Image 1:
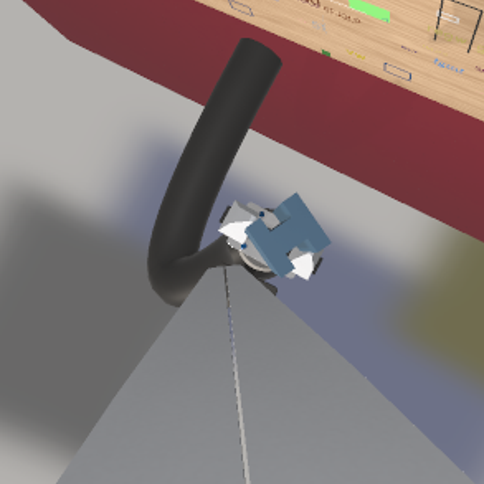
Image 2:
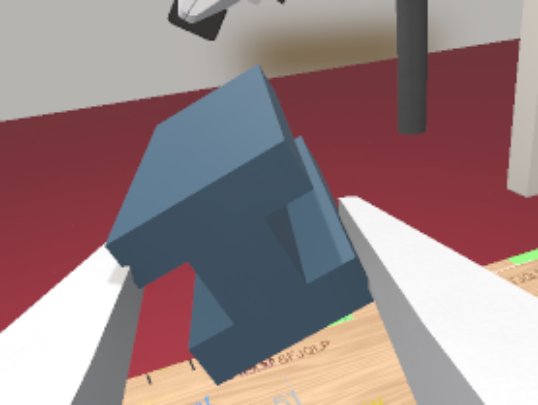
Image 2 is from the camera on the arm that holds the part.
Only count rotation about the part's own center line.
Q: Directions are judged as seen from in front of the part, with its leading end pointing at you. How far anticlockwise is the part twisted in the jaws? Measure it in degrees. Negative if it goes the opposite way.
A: -26.0
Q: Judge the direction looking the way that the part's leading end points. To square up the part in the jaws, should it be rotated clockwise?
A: Yes
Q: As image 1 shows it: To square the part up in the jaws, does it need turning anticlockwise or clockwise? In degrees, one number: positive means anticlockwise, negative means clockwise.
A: +26.0
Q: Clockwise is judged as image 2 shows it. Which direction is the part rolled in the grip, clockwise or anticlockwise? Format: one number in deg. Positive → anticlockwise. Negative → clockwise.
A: +26.0
